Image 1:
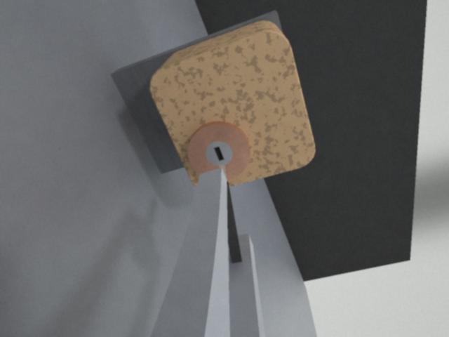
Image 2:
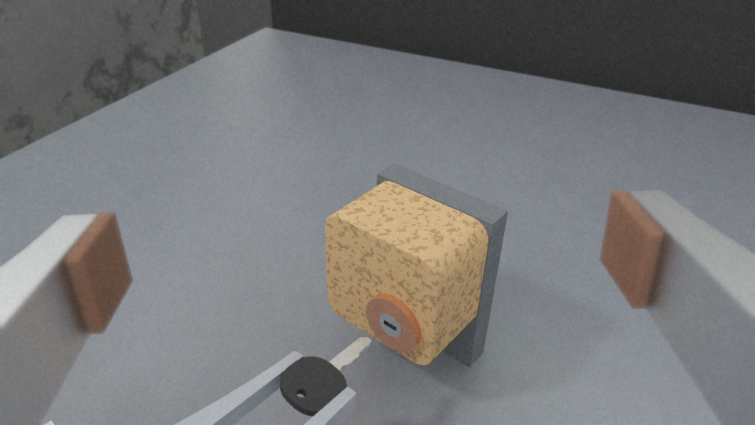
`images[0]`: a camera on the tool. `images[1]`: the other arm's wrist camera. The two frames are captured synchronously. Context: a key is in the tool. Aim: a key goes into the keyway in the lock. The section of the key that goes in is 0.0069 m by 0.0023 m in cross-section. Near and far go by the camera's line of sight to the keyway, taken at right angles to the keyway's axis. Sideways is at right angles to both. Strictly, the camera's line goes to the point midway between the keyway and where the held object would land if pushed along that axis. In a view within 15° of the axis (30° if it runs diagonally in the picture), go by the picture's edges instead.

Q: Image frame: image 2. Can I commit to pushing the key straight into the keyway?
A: No. Tilt the key's back end 2.0 degrees toward the bottom of the picture and 6.9 degrees to the far side, pivoting on its tip. Roll it 10.6 degrees counterclockwise, as seen from its back end. Move the key 1.2 mm toward the bottom of the picture and 2.2 mm to the far side. Then push it straight in.

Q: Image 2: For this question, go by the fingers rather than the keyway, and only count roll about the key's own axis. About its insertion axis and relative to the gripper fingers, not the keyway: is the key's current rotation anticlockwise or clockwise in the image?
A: clockwise

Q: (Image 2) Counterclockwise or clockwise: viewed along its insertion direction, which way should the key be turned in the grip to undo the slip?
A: It should be turned counterclockwise in the grip.
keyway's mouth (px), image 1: (219, 153)
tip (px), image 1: (222, 168)
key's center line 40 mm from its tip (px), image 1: (231, 227)
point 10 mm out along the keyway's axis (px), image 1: (217, 163)
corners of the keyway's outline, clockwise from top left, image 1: (213, 147), (219, 146), (224, 159), (219, 161)
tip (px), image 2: (369, 340)
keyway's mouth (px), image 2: (390, 325)
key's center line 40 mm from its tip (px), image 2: (308, 389)
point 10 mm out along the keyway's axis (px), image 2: (376, 337)
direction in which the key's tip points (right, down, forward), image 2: [0.60, -0.34, 0.73]
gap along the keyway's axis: 15.4 mm
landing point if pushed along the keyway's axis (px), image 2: (390, 321)
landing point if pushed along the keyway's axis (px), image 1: (224, 152)
